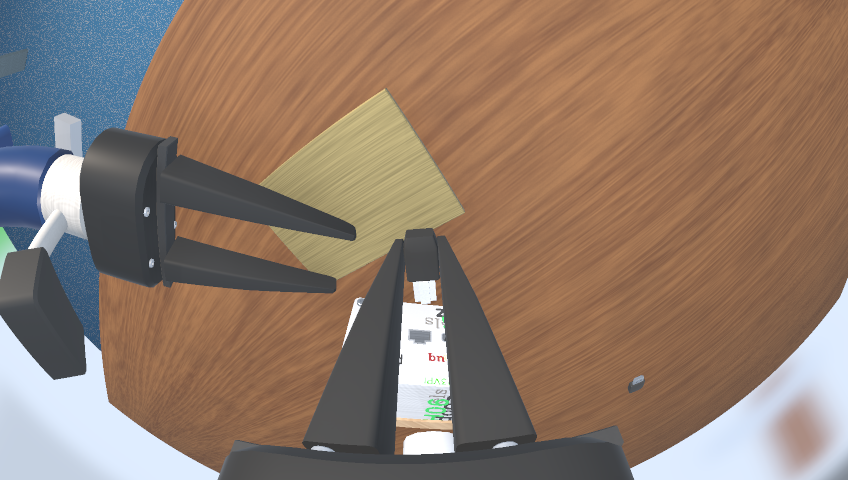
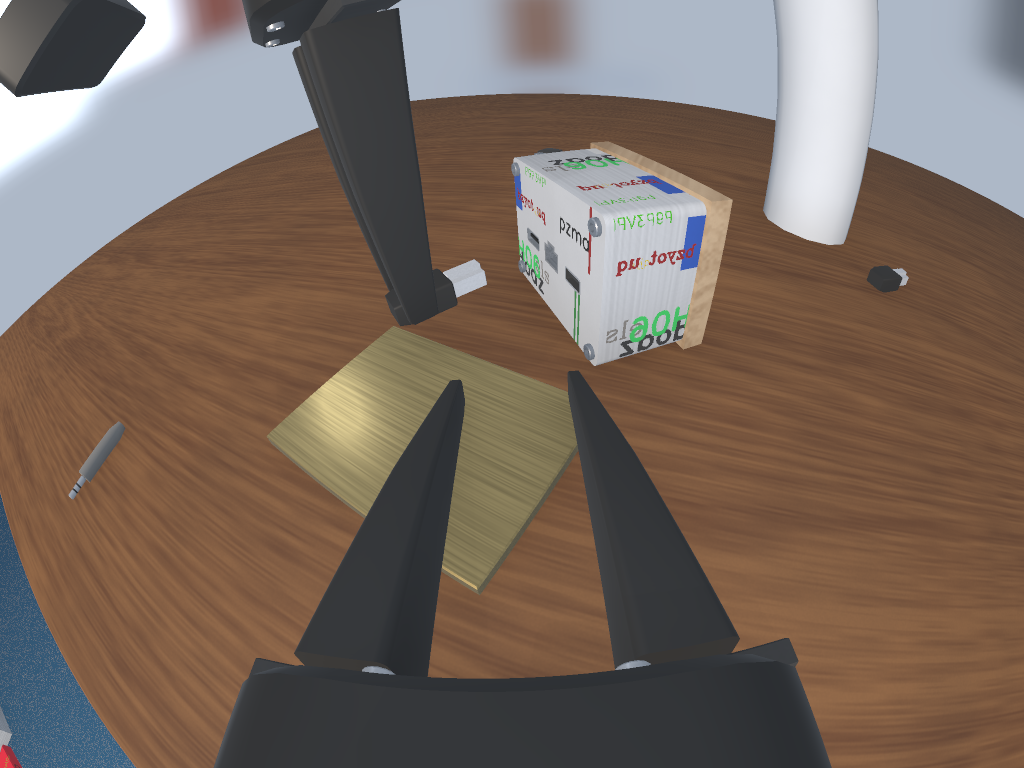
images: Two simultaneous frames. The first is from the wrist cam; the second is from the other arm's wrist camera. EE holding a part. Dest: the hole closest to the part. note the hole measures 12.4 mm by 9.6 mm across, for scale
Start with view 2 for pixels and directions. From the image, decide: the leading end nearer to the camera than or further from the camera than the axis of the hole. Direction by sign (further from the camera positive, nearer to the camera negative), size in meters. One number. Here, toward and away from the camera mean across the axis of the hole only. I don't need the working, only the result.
-0.0007
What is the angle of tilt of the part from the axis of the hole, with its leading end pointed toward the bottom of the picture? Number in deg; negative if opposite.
-8.7
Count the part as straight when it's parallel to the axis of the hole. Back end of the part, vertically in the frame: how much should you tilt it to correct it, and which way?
8.7°, up
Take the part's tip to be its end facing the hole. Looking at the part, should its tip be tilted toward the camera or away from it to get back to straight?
toward
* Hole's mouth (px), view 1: (419, 335)
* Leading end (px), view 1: (425, 297)
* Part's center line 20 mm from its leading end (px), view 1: (422, 267)
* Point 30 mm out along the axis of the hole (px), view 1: (425, 300)
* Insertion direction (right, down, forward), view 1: [-0.11, 0.85, 0.52]
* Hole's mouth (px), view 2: (551, 257)
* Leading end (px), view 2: (479, 272)
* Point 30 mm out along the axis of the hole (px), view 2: (485, 272)
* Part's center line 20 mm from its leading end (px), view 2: (436, 290)
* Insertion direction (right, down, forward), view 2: [0.94, -0.28, 0.20]
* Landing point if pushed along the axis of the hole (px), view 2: (551, 256)
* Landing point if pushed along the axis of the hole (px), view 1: (419, 336)
